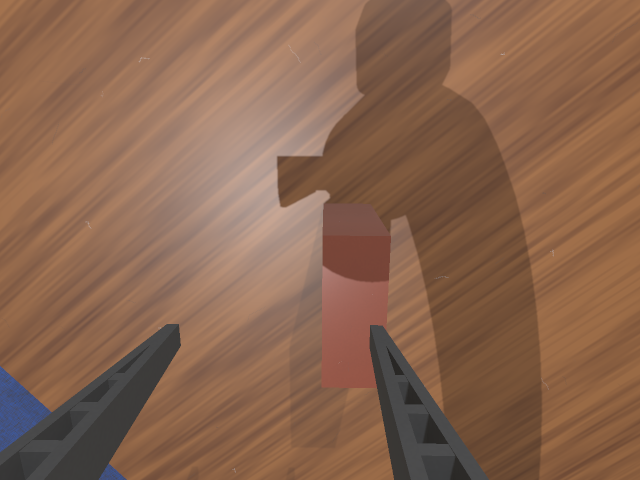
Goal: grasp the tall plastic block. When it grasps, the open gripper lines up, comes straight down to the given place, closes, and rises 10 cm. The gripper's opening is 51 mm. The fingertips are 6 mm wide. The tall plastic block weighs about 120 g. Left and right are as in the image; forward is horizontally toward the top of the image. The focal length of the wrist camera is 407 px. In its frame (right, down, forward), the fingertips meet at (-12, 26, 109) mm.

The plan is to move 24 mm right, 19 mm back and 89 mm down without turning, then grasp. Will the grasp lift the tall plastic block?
Yes

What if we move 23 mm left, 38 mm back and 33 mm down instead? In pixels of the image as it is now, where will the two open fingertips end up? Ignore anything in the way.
(158, 383) and (295, 384)

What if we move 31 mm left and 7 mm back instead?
(69, 358) and (255, 360)

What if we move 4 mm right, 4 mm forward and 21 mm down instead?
(213, 293) and (375, 293)

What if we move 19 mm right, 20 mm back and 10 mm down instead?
(258, 379) and (426, 381)

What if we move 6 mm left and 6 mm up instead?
(149, 346) and (349, 347)

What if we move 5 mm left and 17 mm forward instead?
(154, 276) and (352, 277)

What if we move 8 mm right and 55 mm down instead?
(248, 269) and (376, 269)

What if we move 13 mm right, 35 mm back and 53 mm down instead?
(261, 351) and (383, 352)
